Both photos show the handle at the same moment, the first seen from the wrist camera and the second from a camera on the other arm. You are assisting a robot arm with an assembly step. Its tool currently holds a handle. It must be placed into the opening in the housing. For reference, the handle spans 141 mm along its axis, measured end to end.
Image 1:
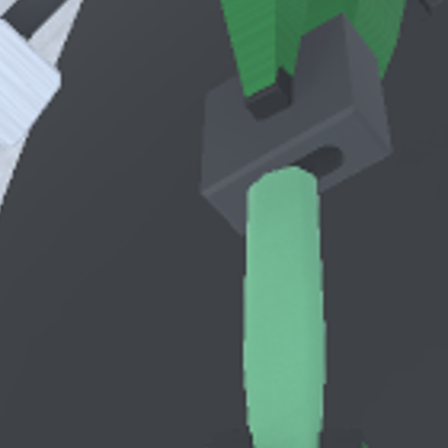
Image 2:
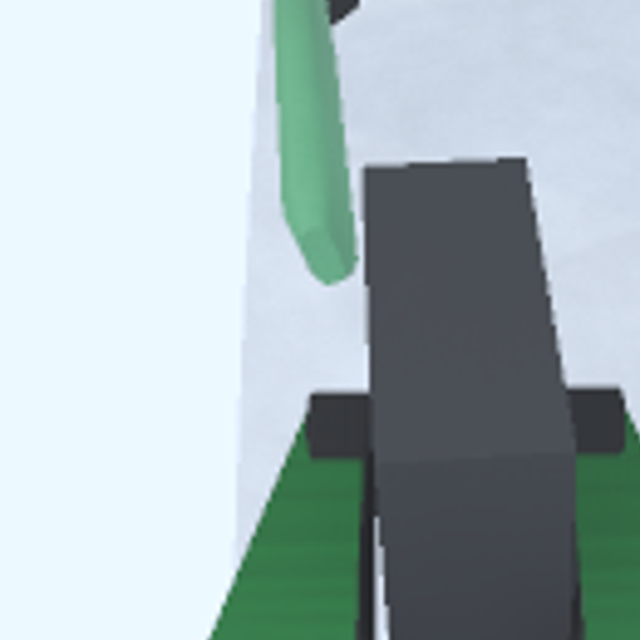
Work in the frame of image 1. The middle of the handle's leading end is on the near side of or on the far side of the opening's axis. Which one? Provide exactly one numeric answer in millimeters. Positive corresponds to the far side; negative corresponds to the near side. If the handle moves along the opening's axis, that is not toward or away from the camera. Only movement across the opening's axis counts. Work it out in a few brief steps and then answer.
Image 1: leading end at [282, 177], opening at [313, 167]
Image 2: leading end at [322, 257], opening at [451, 350]
Let g be the gap along the axis, d the offset away from image 1's camera, and s the offset to the right in image 1
s ≈ -6.3 mm
In image 1 it looks 1.5 mm out along the axis: 0.59 g + 0.81 d + 0.02 s = 1.5
In image 2 it looks -13.1 mm across the axis (right is positive): 0.88 d + 0.48 s = -13.1
Solving: g = 18.5 mm, d = -11.5 mm
Answer: -11.5
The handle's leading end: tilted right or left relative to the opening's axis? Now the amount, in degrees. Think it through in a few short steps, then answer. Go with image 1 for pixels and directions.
Leading end at [282, 177]
50 mm back along its center line: [284, 355]
If it were straight, that would be at [289, 364]
The difference has a component of 4.7 px left
At about 6.28 px/mm, that's 4.7 / 6.28 = 0.7 mm
Its tail end leans asin(0.7 / 50) = 1° that way, so its leading end points right
Answer: right, 1°
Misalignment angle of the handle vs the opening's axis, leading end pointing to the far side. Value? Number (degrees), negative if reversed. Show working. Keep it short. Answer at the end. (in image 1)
Leading end at [282, 177]
50 mm back along its center line: [284, 355]
If it were straight, that would be at [289, 364]
The difference has a component of 9.8 px to the near side
At about 4.35 px/mm, that's 9.8 / 4.35 = 2.3 mm
Its tail end leans asin(2.3 / 50) = 3° that way, so its leading end points to the far side
Answer: 3
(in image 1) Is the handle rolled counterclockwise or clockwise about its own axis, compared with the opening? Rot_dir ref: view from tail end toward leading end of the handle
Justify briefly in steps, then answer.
Across its leading end, its midline runs from [262, 182] to [302, 171]
Matched to the opening, that would run from [265, 186] to [299, 167]
So it's rolled about 17° clockwise
Answer: clockwise
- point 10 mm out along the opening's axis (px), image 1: [315, 195]
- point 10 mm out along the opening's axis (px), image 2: [445, 290]
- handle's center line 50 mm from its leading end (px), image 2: [305, 38]
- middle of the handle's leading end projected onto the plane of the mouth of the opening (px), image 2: [323, 364]
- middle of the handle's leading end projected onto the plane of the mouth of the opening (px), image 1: [280, 124]
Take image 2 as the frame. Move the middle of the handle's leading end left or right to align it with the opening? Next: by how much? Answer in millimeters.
right, 13.0 mm
